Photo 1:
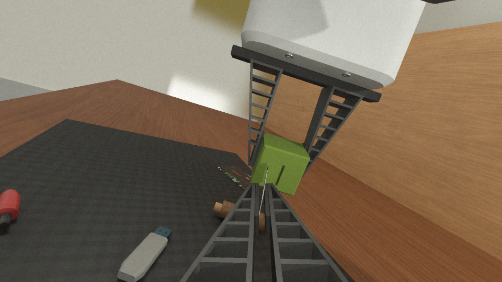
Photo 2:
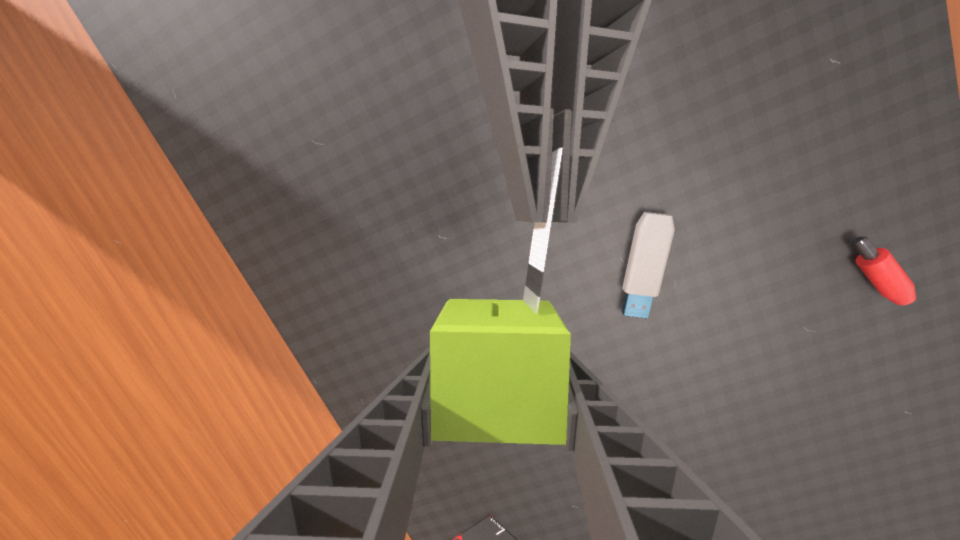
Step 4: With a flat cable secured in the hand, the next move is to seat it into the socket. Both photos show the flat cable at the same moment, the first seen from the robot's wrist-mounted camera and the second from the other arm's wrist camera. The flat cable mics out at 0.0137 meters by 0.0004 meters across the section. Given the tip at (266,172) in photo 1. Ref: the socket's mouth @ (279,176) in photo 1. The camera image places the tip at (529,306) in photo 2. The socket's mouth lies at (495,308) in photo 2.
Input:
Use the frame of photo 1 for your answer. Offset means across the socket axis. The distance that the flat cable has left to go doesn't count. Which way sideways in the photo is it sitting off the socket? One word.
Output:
left
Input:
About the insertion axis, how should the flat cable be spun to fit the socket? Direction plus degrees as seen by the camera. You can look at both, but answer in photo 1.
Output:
CW 8°
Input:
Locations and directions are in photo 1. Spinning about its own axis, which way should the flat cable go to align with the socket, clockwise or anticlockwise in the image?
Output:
It should go clockwise.
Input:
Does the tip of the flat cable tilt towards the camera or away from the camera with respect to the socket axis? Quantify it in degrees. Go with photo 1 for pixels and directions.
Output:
Away, 3°
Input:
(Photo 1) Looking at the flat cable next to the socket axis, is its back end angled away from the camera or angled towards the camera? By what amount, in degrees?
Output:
Towards, 3°
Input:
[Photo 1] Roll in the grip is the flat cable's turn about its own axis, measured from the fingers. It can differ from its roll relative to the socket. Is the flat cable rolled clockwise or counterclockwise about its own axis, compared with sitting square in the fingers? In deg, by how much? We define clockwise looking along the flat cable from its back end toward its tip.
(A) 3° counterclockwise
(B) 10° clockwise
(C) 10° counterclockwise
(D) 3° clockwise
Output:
B
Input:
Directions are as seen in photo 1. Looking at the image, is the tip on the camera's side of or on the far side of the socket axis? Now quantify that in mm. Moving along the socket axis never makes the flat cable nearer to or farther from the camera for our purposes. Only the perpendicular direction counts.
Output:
Camera's side, 4 mm
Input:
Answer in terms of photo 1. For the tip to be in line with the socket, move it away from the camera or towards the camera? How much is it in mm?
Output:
Away, 4 mm
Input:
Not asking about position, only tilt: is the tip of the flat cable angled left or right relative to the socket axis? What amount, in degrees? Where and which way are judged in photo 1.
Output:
Right, 6°
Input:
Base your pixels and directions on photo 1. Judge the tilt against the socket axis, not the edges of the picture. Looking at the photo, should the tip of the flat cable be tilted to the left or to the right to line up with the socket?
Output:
To the left.
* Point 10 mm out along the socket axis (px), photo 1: (281,184)
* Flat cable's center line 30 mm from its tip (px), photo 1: (261,200)
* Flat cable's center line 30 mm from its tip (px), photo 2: (547,184)
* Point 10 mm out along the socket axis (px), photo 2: (496,269)
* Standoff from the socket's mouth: 1 mm
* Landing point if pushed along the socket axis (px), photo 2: (529,309)
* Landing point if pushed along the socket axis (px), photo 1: (266,172)
